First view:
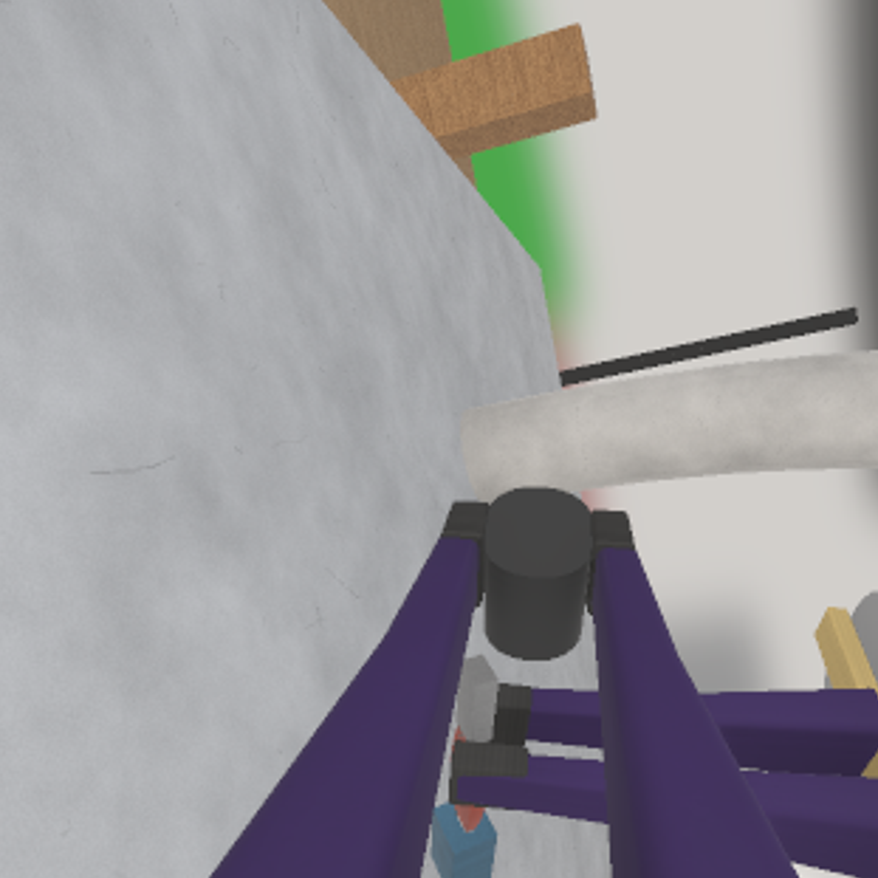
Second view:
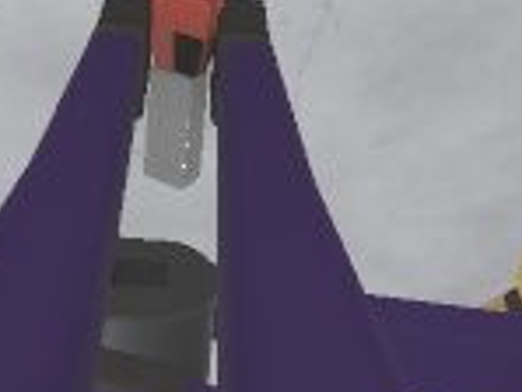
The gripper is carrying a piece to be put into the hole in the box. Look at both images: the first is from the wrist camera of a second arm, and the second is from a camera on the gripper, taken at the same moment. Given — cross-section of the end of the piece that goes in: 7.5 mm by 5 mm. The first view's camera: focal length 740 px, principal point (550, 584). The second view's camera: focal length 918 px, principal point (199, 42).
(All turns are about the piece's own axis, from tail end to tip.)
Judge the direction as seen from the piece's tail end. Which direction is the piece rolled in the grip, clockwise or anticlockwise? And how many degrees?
clockwise, 31 degrees

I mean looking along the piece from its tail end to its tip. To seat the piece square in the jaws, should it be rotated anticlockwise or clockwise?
anticlockwise

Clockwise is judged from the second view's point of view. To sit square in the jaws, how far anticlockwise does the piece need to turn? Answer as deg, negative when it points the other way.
31
